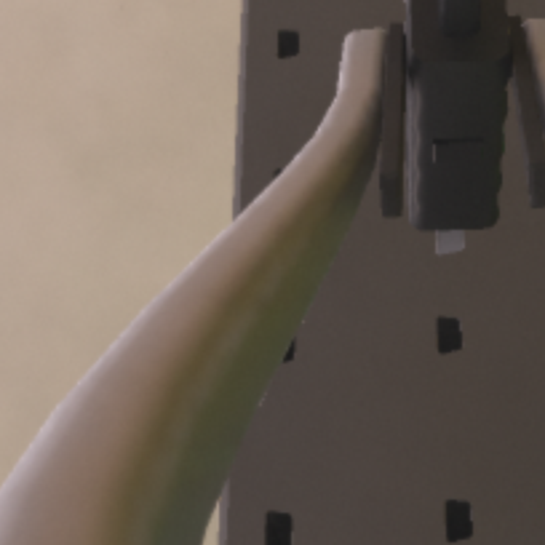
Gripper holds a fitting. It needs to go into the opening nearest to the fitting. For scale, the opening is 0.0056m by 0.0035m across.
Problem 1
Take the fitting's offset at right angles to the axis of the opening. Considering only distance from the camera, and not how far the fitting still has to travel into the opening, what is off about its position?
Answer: It is too close to the camera

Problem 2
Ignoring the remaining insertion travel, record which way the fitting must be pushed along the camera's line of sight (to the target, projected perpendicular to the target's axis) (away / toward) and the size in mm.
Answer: Away, 6.0 mm

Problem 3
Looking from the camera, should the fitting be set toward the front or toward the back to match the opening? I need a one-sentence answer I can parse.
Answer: It should be set toward the back.

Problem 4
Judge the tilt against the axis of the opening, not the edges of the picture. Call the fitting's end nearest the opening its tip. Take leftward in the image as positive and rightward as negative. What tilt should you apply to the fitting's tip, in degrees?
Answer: -3.1°

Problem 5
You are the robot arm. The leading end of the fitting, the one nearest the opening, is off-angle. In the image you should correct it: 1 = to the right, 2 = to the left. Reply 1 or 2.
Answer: 1

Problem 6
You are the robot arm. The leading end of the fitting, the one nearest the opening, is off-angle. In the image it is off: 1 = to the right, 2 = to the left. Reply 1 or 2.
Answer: 2

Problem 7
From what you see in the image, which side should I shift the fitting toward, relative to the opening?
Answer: The left

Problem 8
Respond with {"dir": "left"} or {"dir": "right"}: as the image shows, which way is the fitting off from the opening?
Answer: {"dir": "right"}
